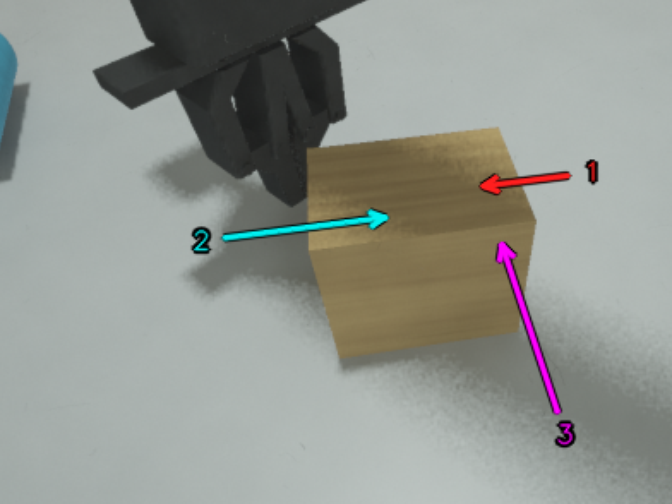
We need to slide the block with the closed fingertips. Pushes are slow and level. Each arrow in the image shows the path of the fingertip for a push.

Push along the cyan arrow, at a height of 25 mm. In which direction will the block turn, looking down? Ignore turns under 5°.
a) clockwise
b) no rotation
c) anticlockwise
a
